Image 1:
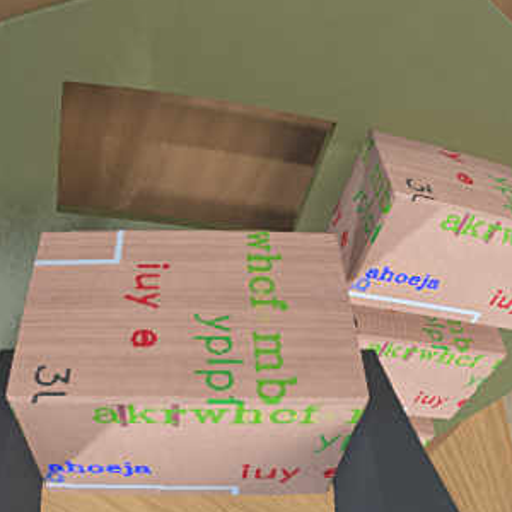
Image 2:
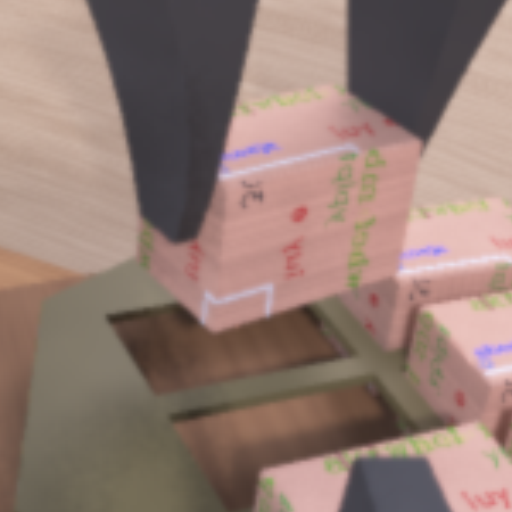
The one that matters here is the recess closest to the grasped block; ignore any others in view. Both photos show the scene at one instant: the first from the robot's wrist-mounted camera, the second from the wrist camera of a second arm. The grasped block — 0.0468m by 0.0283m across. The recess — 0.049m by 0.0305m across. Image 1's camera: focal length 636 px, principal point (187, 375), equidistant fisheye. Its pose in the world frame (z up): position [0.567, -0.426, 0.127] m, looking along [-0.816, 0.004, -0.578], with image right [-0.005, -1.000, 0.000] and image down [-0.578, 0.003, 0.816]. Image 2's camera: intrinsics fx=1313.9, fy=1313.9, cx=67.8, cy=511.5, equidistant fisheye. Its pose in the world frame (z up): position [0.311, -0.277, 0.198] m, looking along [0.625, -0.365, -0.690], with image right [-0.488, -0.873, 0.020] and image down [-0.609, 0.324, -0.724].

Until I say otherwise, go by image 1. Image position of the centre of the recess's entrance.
(188, 166)

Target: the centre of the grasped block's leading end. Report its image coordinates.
(188, 289)

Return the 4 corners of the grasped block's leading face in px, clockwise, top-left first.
(47, 232), (330, 233), (306, 338), (70, 337)

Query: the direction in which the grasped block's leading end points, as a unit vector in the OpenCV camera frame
[0.01, -0.81, 0.58]

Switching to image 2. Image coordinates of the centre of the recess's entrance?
(231, 334)

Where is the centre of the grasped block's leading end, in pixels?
(268, 269)

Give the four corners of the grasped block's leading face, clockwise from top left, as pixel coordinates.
(140, 264), (315, 215), (393, 276), (214, 332)

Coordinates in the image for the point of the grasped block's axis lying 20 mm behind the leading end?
(278, 185)

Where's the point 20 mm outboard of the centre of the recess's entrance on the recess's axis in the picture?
(240, 258)

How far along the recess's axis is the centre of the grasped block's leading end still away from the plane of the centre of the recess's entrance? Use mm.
23 mm

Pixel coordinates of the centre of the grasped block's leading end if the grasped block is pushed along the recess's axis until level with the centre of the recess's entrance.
(256, 358)

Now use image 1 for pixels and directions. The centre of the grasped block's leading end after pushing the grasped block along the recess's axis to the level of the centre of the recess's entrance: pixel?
(188, 205)

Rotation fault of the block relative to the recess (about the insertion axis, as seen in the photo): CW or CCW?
CCW

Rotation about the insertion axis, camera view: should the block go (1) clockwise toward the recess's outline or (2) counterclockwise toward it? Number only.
1

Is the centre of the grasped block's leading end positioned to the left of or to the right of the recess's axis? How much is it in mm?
0 mm

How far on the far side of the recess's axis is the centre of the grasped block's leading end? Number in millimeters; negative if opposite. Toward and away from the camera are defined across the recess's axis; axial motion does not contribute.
10

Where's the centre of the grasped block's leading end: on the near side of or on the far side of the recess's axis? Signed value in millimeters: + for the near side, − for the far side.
-10

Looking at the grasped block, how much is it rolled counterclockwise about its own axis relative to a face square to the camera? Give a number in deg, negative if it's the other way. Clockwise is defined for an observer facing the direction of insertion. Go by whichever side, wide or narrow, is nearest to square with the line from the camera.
0.2
